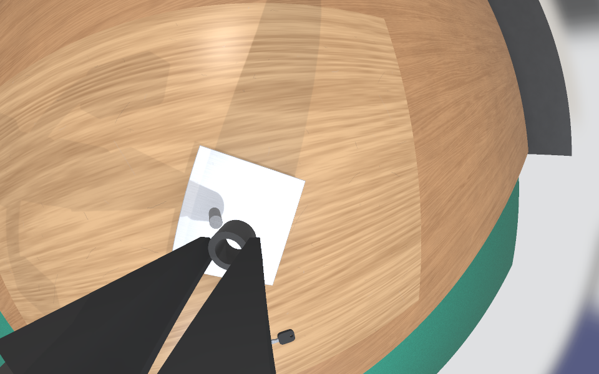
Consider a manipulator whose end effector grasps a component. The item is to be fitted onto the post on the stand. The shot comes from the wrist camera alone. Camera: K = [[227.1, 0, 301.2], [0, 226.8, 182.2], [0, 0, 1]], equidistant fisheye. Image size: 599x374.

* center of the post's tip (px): (215, 222)
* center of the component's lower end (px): (237, 237)
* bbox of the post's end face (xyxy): [209, 215, 222, 228]
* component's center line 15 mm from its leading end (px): (230, 248)
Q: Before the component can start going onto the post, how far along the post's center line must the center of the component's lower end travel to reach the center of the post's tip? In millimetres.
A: Hard to tell when looking along the axis: probably 10 to 26 mm. A look from the side would help.
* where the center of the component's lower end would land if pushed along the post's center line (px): (233, 227)
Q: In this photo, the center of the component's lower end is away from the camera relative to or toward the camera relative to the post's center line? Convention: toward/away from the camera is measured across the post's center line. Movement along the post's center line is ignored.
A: away
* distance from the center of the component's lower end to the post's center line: 12.3 mm
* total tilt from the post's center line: 24°
